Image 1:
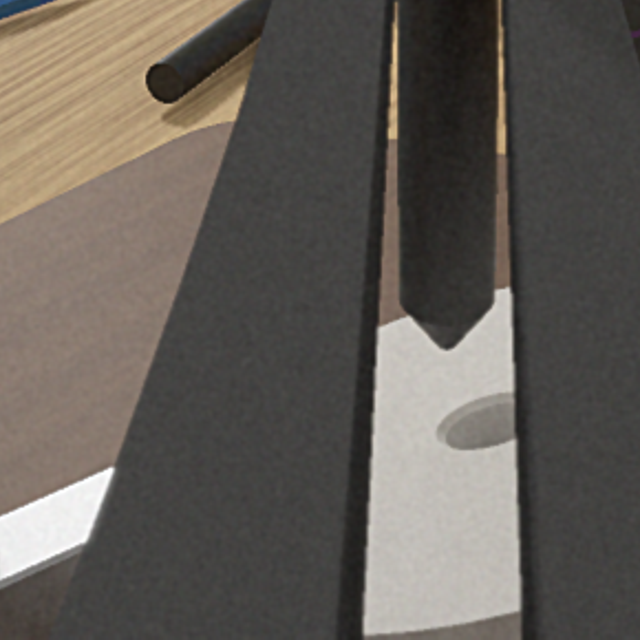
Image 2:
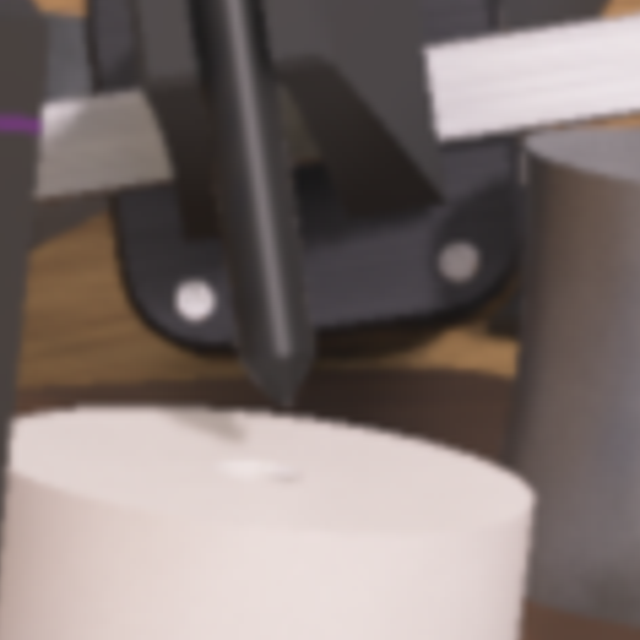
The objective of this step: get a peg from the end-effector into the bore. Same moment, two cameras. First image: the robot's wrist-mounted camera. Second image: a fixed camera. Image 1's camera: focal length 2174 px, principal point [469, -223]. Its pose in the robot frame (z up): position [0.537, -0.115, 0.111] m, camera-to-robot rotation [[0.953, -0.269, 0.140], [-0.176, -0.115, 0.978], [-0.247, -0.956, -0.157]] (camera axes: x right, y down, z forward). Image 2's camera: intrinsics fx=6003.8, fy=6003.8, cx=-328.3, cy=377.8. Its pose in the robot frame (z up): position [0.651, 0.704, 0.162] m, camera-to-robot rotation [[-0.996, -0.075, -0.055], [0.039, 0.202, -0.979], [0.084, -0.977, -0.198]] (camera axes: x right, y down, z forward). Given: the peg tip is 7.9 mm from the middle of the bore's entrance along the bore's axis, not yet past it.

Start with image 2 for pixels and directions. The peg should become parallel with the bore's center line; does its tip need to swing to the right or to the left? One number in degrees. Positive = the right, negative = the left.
-14
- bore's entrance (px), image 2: [258, 471]
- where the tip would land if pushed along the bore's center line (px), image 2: [276, 473]
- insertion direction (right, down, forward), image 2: [-0.08, 0.98, 0.20]
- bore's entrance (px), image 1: [491, 420]
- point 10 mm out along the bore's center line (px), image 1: [463, 315]
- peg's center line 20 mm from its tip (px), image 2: [258, 222]
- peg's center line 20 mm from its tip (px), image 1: [447, 147]
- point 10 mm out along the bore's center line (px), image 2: [267, 382]
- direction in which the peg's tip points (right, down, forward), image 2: [0.13, 0.99, -0.07]
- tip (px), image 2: [284, 403]
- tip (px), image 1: [446, 344]
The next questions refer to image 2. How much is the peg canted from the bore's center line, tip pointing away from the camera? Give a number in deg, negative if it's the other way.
-14
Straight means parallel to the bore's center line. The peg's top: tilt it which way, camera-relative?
Toward the camera.
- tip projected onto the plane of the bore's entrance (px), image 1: [469, 426]
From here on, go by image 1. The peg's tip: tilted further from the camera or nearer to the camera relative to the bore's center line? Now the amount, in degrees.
15° further
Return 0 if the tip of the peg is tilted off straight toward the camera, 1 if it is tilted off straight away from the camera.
1
